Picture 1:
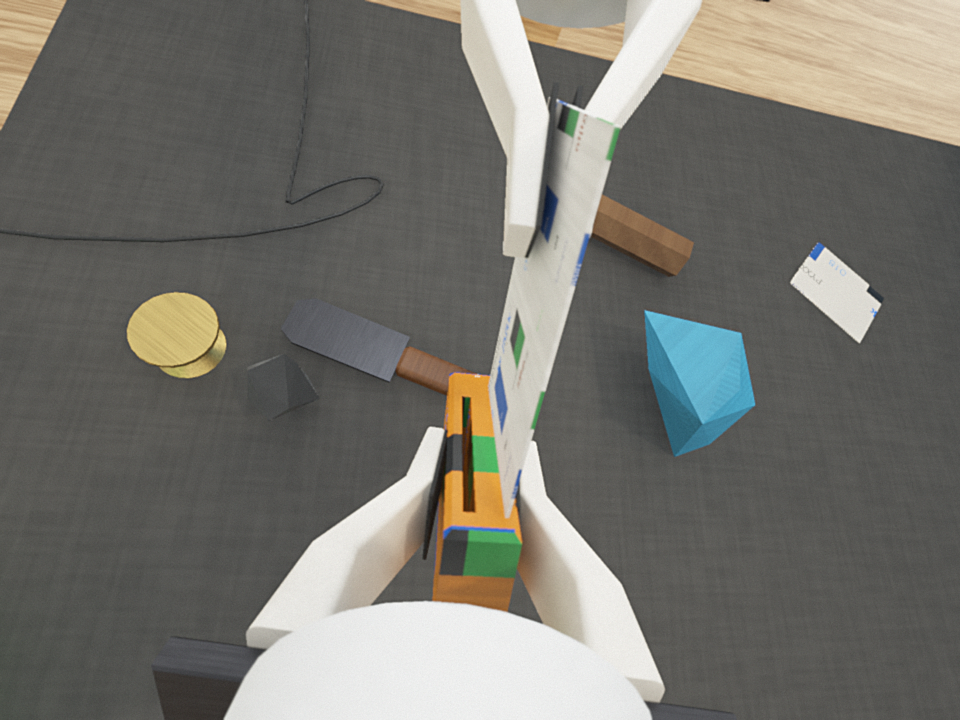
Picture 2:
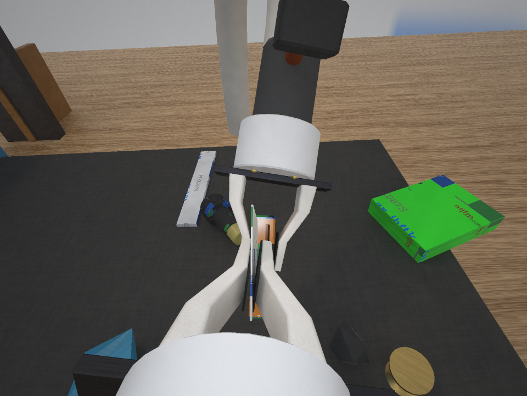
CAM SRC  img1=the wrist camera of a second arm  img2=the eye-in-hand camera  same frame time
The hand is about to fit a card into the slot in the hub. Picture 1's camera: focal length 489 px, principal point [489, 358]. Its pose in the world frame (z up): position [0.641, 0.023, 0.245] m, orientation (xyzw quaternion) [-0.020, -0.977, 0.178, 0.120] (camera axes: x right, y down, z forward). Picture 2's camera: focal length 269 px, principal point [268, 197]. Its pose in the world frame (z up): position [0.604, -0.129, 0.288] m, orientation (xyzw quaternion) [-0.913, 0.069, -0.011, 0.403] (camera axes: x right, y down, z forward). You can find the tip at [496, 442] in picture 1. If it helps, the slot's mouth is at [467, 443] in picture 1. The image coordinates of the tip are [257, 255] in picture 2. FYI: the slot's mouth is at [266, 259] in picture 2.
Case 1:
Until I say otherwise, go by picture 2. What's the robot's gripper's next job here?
Tilt the card's rear end 6 deg down in the image, pivoting on its tip. Turn it 2 deg clockwise, as seen from its rear end. Move the card 7.7 mm right and 4.0 mm down in the image. Then guide it straight in.

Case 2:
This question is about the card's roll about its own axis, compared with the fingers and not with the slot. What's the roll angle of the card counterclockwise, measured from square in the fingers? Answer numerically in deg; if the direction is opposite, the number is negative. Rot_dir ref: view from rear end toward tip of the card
7
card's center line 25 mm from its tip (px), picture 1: [514, 368]
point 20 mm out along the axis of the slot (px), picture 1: [475, 383]
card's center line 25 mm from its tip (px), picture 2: [255, 256]
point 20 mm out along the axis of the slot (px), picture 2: [267, 264]
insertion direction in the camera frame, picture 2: [-0.04, 0.07, 1.00]
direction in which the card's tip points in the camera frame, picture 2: [-0.01, 0.19, 0.98]
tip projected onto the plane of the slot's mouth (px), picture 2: [257, 254]
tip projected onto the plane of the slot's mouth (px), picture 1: [494, 453]

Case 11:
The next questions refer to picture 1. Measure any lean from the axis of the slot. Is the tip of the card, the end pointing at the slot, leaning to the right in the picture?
No

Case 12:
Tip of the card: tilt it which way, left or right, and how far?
3° to the right
